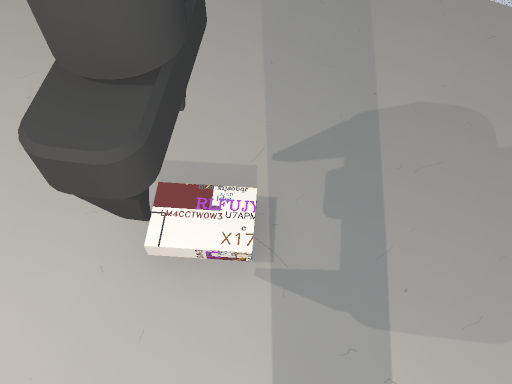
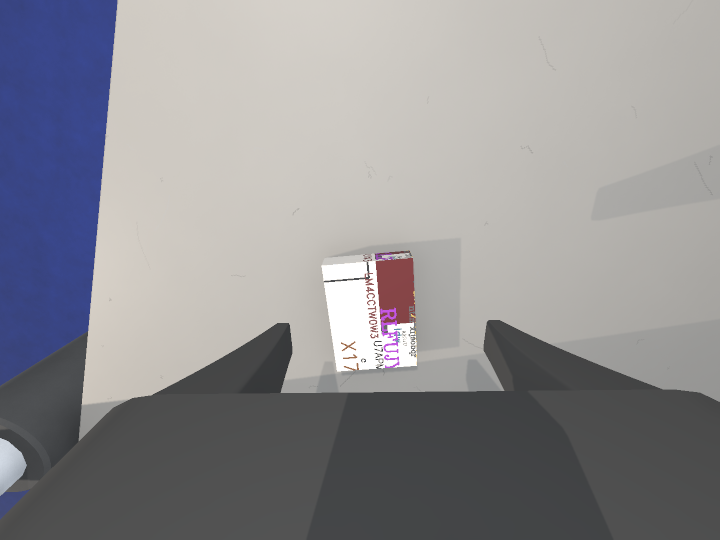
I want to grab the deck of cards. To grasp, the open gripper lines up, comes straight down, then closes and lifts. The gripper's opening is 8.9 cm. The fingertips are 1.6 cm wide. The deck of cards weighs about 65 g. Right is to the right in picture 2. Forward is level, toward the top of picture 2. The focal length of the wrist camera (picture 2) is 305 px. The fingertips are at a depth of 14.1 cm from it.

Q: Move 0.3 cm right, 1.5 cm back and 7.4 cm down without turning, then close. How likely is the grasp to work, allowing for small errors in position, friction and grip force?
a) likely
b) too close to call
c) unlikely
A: a
